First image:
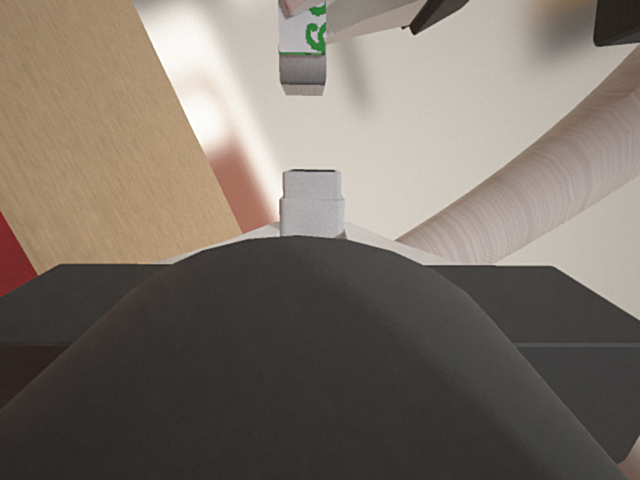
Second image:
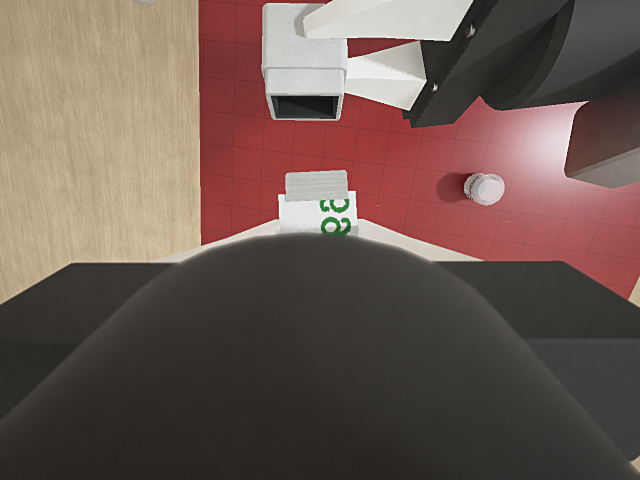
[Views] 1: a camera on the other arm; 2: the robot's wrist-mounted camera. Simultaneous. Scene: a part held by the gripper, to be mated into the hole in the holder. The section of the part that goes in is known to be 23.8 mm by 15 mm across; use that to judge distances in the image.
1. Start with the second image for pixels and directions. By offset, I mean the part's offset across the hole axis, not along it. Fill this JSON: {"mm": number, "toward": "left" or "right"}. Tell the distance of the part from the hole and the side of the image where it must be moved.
{"mm": 4.5, "toward": "left"}

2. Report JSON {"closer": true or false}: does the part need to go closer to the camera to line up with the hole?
{"closer": true}

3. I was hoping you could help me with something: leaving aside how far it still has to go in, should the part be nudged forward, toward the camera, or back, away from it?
forward

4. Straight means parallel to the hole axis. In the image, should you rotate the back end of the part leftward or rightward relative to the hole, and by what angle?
Leftward, 2°
